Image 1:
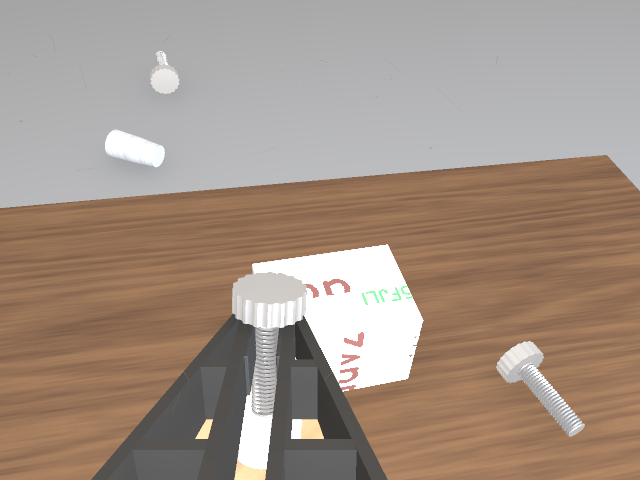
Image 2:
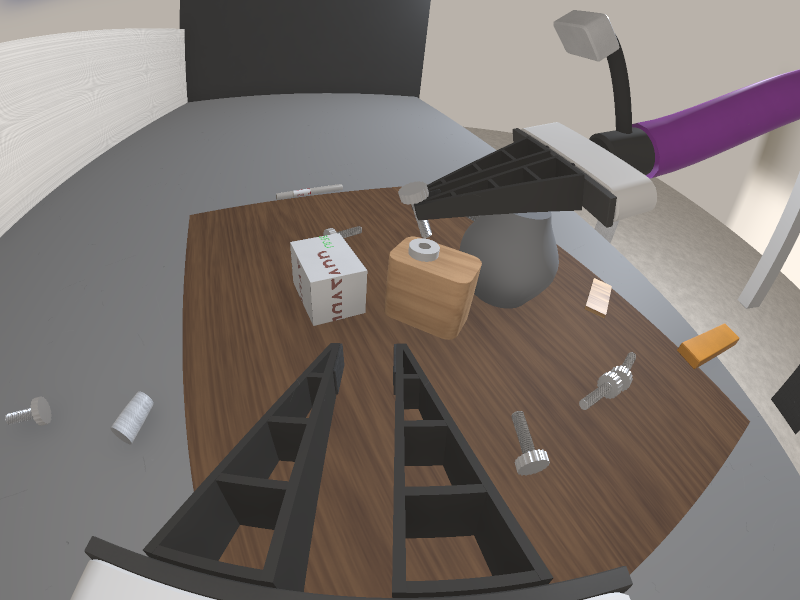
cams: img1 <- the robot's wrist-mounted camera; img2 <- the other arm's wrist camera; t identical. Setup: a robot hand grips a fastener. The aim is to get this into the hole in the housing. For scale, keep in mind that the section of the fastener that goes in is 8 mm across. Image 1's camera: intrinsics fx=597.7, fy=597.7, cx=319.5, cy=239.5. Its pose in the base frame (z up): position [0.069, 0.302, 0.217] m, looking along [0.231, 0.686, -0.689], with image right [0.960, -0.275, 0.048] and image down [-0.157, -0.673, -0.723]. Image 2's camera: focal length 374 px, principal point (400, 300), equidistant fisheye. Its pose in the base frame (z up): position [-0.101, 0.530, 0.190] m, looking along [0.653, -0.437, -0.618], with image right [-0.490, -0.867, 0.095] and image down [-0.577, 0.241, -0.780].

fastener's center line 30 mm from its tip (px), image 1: (268, 313)
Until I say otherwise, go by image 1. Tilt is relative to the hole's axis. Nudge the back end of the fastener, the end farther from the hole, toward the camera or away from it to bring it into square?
Toward the camera
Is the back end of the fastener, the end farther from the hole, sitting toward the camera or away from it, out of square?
Away from it
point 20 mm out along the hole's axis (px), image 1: (262, 384)
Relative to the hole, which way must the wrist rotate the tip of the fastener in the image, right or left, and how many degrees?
Right, 3 degrees
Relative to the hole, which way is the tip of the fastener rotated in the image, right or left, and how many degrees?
Left, 3 degrees
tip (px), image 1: (265, 409)
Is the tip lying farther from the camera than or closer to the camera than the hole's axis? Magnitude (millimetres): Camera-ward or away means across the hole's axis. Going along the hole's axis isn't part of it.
closer, 0.8 mm
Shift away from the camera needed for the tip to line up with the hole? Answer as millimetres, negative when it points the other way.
0.8
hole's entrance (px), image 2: (424, 245)
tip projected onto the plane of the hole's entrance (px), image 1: (265, 424)
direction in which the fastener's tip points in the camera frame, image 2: [0.29, 0.70, 0.65]
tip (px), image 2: (426, 234)
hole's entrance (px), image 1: (263, 422)
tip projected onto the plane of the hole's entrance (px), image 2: (425, 245)
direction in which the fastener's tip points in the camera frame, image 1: [-0.06, 0.93, 0.36]
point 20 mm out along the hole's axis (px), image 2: (428, 220)
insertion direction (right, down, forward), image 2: [-0.09, 0.78, 0.62]
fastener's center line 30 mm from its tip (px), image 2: (415, 198)
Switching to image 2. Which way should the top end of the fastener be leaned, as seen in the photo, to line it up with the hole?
Right
